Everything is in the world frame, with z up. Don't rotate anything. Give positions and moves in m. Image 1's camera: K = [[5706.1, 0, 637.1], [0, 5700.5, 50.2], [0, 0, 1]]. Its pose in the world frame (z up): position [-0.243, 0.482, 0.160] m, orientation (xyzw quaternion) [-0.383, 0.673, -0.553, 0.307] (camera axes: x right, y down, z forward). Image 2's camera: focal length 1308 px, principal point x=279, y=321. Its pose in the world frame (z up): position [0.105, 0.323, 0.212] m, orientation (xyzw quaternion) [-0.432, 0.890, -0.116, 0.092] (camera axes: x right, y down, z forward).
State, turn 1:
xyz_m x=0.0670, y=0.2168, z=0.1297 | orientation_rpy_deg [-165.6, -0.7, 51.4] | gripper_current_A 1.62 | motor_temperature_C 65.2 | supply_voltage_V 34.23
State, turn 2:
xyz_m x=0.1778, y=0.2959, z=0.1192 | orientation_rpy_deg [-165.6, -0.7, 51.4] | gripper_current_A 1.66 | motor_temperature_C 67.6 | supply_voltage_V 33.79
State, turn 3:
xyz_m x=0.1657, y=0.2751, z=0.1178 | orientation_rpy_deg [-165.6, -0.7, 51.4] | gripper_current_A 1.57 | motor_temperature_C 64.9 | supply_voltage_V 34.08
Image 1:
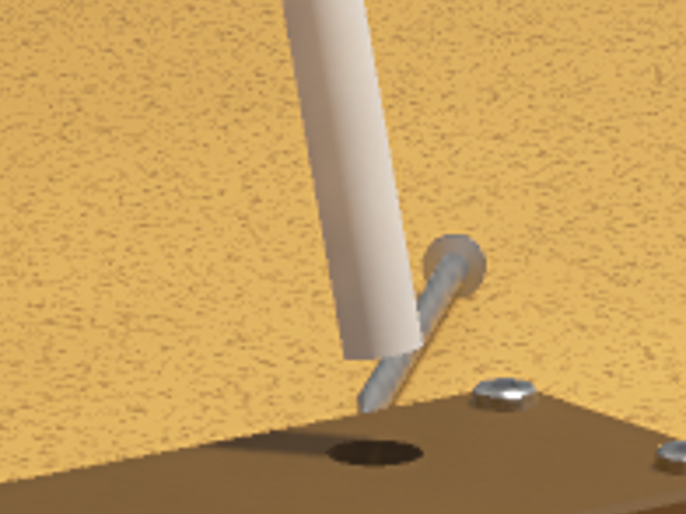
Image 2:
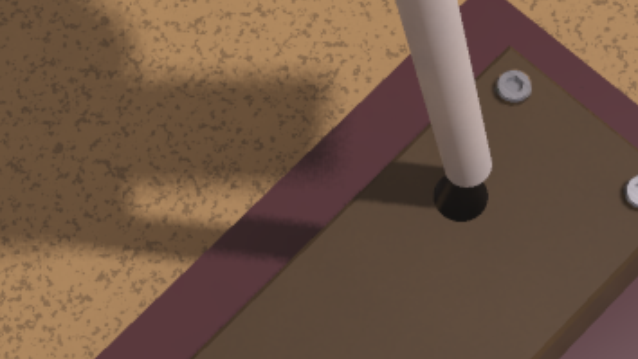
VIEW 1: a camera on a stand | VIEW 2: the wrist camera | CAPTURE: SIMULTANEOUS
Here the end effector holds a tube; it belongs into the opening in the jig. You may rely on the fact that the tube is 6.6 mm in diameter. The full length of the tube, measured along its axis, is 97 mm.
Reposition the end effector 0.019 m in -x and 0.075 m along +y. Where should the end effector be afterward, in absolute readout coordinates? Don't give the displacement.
x=0.1467, y=0.3501, z=0.1178
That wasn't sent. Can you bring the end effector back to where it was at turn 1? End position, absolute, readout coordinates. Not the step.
x=0.0670, y=0.2168, z=0.1297
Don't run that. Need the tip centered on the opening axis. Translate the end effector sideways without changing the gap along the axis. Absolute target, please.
x=0.1651, y=0.2762, z=0.1178
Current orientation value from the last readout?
[-165.6, -0.7, 51.4]
